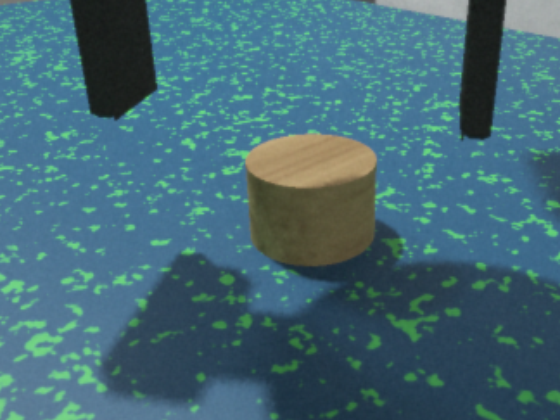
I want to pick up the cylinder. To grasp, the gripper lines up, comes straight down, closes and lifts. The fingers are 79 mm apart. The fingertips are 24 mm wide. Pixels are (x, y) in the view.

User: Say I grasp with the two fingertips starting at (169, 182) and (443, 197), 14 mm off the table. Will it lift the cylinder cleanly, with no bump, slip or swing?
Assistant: Yes.
